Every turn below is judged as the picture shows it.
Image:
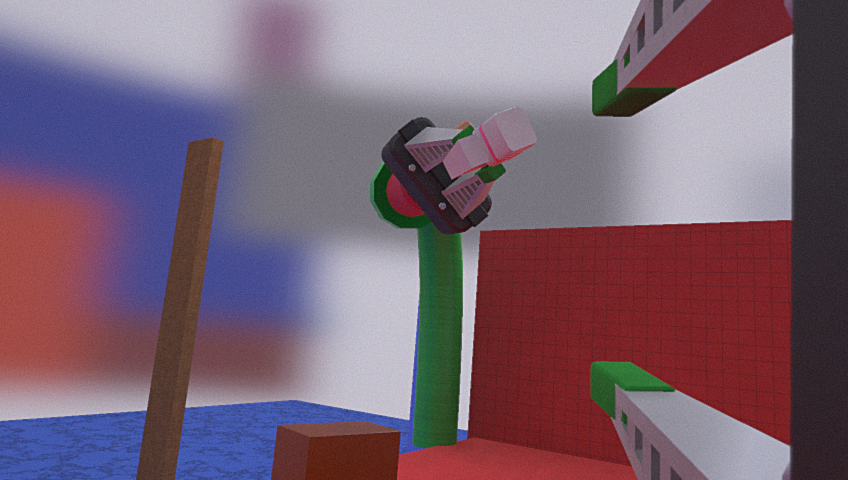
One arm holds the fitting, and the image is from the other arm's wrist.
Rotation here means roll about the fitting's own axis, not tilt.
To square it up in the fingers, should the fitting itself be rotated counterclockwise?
yes
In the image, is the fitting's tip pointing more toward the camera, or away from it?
toward
